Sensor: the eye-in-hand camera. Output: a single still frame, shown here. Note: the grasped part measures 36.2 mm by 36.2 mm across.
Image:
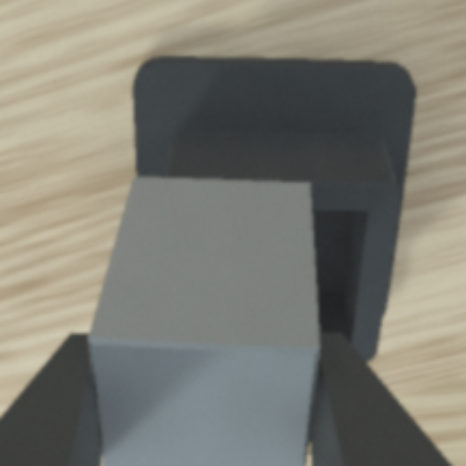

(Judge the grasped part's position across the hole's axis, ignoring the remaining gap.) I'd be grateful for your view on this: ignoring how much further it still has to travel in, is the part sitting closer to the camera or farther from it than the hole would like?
closer
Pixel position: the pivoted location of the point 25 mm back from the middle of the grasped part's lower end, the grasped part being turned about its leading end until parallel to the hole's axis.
(217, 324)
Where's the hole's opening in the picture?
(277, 279)
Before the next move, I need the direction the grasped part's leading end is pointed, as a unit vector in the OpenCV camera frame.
[0.07, -0.54, 0.84]
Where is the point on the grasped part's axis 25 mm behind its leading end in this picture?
(213, 324)
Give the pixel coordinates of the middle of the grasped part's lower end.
(220, 251)
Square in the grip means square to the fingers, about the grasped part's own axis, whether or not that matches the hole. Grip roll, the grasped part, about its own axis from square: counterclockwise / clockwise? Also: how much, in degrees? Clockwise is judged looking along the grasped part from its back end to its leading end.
0 degrees
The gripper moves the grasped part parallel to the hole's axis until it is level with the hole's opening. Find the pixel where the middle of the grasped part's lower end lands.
(221, 232)
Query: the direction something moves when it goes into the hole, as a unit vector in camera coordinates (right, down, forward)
[0.03, -0.54, 0.84]
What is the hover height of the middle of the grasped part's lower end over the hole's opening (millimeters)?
7.4
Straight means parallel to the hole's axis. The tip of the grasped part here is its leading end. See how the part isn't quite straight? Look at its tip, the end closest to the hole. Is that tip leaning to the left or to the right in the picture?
Right
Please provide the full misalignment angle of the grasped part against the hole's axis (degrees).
2
